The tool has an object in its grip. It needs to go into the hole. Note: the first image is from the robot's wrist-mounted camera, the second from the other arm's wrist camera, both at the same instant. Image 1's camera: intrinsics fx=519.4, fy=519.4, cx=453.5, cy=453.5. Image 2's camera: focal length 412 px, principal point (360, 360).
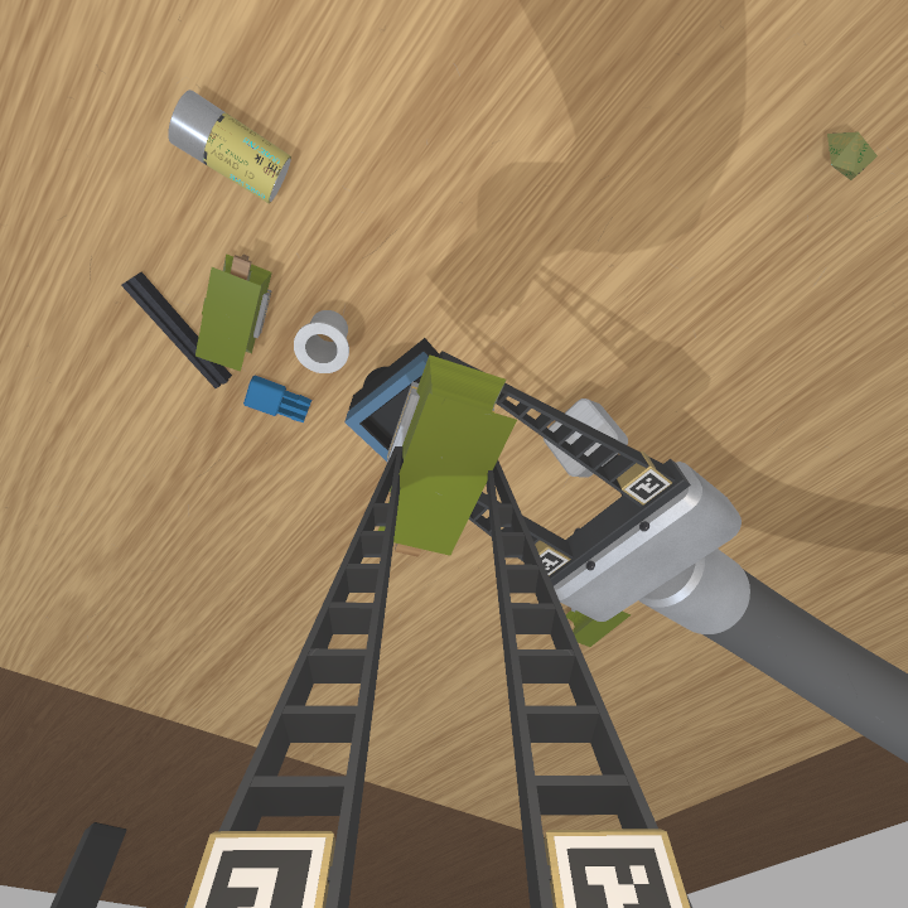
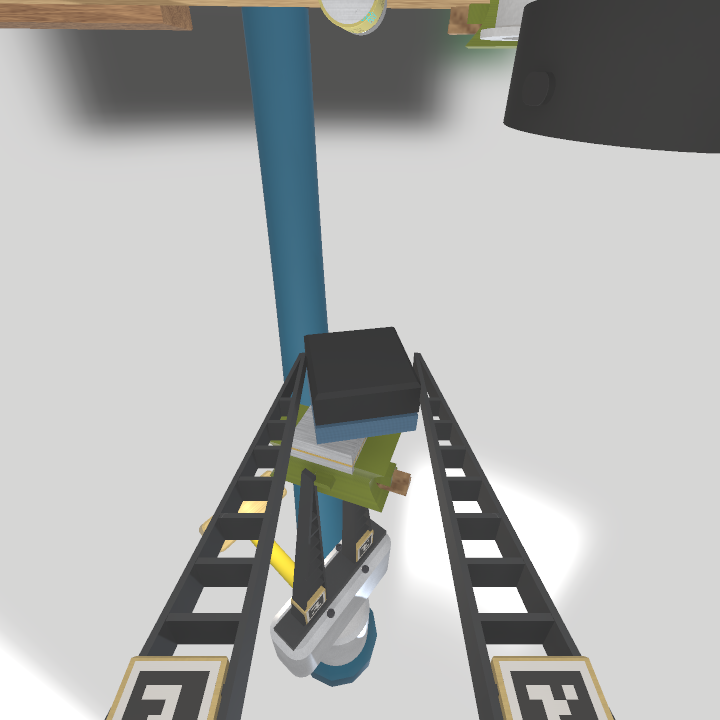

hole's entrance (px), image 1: (417, 428)
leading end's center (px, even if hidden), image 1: (439, 426)
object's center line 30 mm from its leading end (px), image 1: (440, 478)
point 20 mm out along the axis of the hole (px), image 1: (415, 457)
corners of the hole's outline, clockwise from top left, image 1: (361, 423), (421, 377), (473, 432), (414, 473)
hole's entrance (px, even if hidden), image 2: (357, 402)
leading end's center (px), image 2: (332, 423)
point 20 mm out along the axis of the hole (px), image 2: (357, 434)
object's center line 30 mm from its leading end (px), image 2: (334, 468)
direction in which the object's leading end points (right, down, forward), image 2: [0.01, -0.80, -0.60]
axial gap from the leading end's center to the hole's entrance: 11 mm
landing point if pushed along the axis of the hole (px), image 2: (332, 405)
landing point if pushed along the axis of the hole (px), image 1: (439, 412)

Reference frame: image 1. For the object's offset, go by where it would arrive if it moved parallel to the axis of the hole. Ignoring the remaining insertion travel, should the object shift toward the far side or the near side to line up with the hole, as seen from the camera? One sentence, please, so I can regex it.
It should shift toward the far side.

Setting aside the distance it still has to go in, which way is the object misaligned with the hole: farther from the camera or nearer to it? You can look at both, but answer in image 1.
Nearer

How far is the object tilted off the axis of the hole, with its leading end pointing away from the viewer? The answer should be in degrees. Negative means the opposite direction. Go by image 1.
-1

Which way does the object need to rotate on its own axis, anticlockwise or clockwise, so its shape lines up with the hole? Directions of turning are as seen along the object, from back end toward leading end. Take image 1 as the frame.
clockwise

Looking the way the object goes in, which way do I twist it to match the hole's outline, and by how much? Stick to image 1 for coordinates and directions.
Clockwise, 31°

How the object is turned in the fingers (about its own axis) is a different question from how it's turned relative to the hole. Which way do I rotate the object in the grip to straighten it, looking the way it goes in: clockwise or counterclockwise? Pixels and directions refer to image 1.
counterclockwise

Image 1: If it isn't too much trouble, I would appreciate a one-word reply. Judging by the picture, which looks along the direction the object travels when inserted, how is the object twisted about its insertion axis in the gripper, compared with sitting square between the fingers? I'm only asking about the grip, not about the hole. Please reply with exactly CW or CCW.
CW
